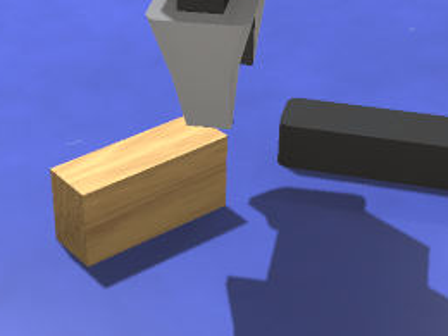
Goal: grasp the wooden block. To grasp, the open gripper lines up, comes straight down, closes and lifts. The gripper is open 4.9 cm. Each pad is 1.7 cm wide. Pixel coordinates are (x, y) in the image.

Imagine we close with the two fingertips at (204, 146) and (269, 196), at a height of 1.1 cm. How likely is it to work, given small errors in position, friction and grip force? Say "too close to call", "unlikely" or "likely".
unlikely
